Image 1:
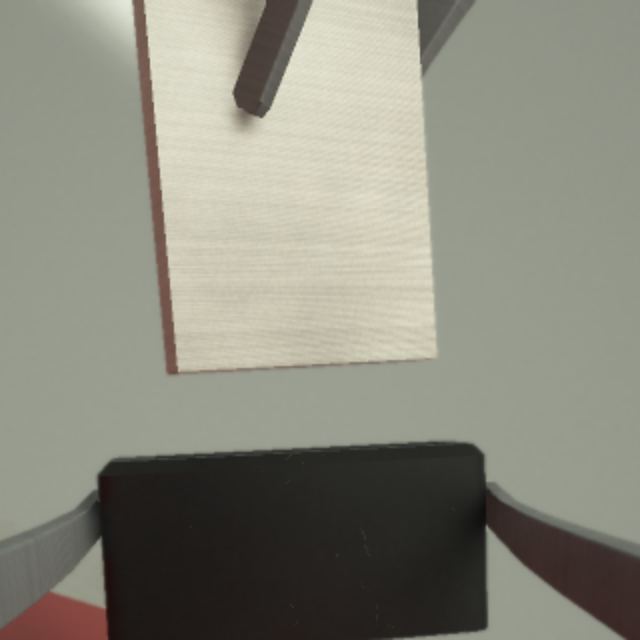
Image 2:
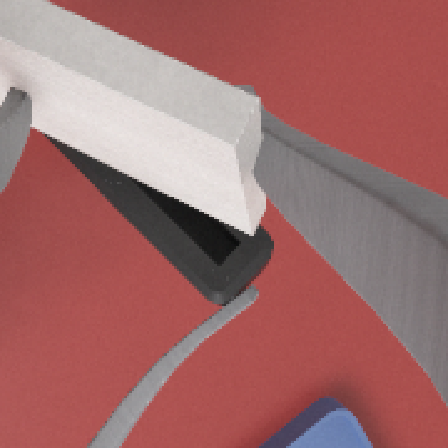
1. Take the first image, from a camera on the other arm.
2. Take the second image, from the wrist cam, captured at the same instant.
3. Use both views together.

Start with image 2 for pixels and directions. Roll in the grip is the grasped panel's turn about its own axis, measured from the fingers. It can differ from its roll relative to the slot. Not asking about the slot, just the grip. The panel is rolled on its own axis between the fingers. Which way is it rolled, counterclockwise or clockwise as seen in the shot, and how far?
Clockwise, 28°

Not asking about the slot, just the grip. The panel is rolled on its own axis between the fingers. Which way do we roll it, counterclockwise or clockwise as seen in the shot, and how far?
Counterclockwise, 28°

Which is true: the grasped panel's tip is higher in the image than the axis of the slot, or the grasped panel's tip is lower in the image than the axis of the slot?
lower

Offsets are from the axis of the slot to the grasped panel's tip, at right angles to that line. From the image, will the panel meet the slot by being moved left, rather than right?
Yes

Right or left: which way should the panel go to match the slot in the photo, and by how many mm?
Left, 1.5 mm

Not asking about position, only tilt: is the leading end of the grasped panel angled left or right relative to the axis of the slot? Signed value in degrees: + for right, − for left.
1

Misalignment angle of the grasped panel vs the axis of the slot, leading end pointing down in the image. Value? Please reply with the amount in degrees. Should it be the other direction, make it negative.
1

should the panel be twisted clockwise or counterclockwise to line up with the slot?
clockwise

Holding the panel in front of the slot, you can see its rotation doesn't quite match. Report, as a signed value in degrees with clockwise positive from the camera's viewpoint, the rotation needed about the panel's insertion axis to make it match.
+18 degrees
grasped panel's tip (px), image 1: (310, 366)
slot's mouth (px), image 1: (301, 449)
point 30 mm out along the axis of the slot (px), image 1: (295, 307)
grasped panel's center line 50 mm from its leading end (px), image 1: (292, 121)
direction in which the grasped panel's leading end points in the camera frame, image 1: [0.08, 0.99, 0.10]
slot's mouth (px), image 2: (137, 163)
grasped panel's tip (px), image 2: (135, 161)
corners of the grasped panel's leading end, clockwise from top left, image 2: (27, 91), (266, 207), (252, 236), (13, 117)
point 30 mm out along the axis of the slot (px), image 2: (121, 141)
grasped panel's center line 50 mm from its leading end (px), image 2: (95, 108)
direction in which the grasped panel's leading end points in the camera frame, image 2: [0.14, 0.31, 0.94]
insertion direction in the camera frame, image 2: [0.12, 0.28, 0.95]
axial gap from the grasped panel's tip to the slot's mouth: 17.7 mm
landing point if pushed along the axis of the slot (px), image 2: (143, 172)
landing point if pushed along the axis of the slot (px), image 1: (314, 449)
